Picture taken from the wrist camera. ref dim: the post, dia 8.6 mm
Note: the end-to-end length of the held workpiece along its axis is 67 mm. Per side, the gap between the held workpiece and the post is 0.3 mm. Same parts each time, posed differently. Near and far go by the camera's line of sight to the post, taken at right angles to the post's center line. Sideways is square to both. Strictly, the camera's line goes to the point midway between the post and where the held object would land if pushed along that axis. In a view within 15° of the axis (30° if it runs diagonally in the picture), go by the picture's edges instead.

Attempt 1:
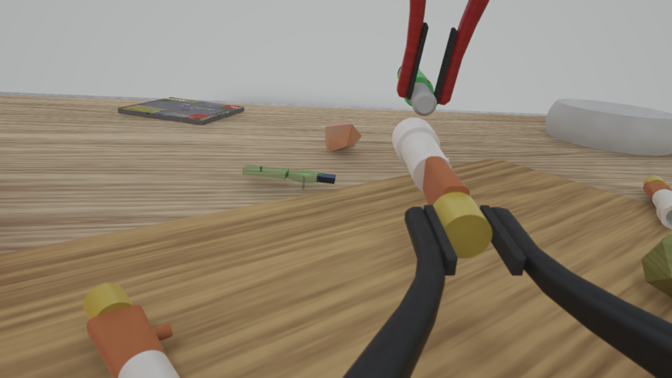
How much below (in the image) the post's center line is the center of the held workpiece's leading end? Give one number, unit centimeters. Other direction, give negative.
+0.97
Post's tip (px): [424, 104]
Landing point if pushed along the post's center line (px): [410, 131]

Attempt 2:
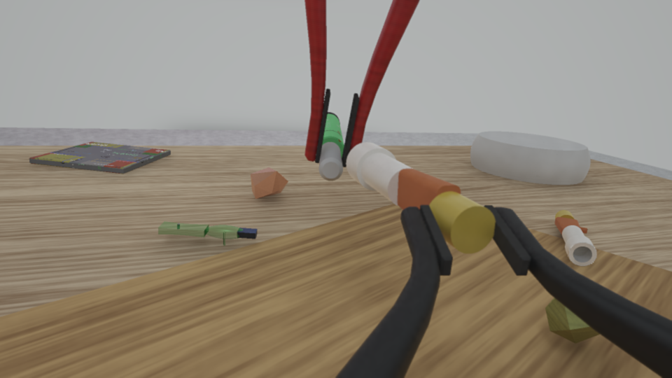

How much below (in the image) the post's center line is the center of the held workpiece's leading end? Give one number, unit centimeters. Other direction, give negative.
-0.39
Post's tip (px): [330, 170]
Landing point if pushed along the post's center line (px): [364, 159]

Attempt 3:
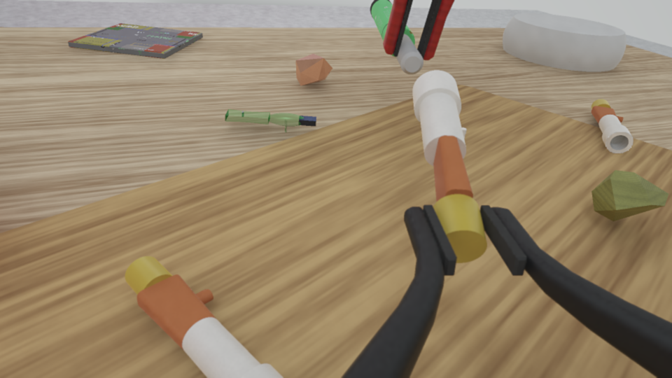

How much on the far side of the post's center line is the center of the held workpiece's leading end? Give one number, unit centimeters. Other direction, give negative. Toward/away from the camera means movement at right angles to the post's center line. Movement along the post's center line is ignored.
+0.14
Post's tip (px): [412, 64]
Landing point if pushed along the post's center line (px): [418, 64]

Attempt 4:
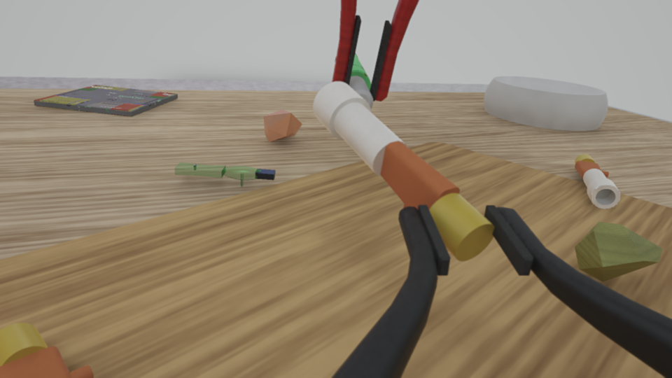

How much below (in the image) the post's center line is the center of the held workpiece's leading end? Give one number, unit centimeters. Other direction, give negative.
-0.28
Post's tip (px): [360, 103]
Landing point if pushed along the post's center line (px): [332, 94]

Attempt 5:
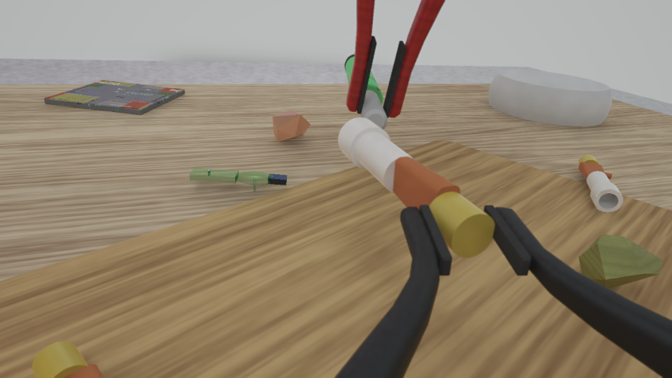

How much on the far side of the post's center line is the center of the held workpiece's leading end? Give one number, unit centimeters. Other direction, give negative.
+0.07
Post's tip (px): [375, 122]
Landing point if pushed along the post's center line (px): [355, 129]

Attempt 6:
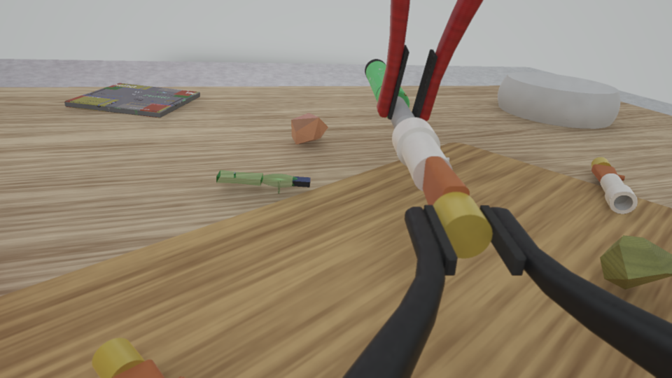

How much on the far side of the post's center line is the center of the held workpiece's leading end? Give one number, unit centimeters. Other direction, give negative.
0.00
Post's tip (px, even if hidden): [407, 127]
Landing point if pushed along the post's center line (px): [407, 127]

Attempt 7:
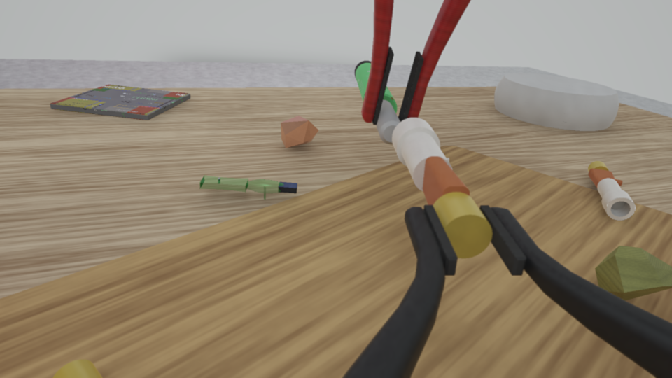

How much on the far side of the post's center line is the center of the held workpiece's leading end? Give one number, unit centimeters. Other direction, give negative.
+0.34
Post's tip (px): [392, 133]
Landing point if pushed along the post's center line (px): [411, 134]

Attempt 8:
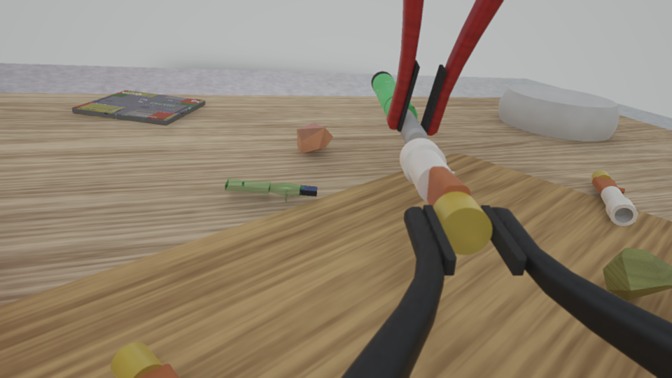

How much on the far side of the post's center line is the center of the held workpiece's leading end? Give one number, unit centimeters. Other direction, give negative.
+0.10
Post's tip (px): [416, 140]
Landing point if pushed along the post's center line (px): [412, 145]
